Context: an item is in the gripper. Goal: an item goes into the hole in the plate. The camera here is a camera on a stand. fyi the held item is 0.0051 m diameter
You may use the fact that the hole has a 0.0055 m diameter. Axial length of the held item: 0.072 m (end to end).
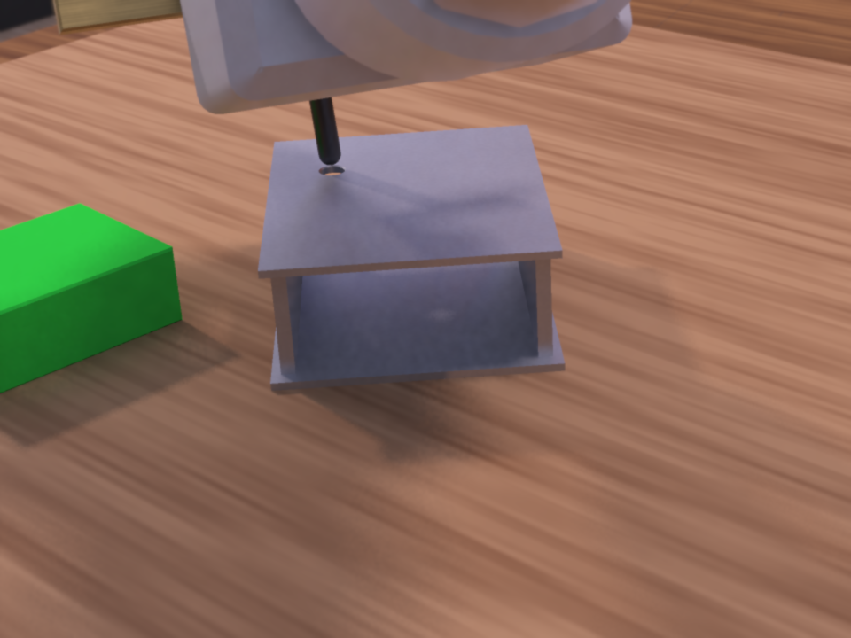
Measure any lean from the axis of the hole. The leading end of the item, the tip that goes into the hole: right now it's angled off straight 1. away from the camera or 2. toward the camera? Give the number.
2
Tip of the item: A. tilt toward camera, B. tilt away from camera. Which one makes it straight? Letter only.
B
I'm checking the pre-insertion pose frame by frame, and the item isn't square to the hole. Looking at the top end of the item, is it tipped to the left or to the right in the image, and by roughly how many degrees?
To the left, about 5°
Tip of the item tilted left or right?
Right
